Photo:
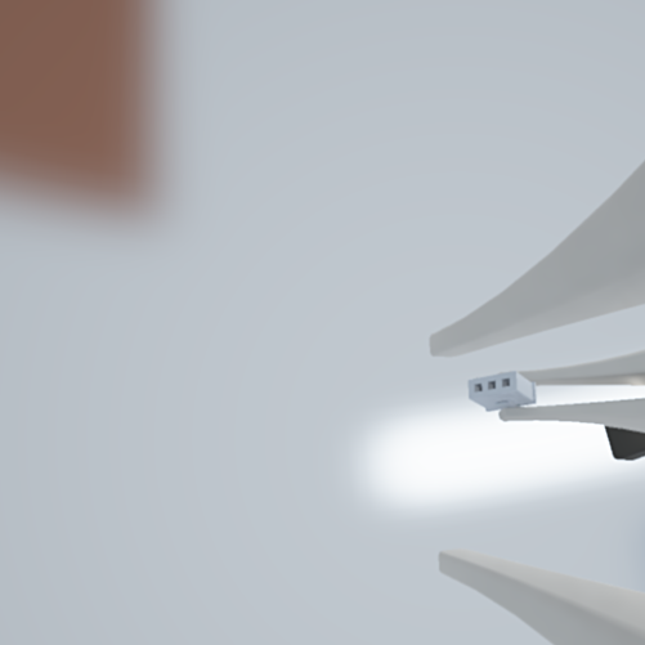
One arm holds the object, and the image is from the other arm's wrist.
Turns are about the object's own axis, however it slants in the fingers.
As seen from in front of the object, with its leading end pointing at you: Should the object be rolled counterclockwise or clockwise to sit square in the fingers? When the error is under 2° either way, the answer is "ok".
Counterclockwise
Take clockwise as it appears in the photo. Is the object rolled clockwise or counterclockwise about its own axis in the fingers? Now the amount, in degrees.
Clockwise, 8°
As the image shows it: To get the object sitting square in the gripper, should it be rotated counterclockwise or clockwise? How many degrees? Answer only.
Counterclockwise, 8°
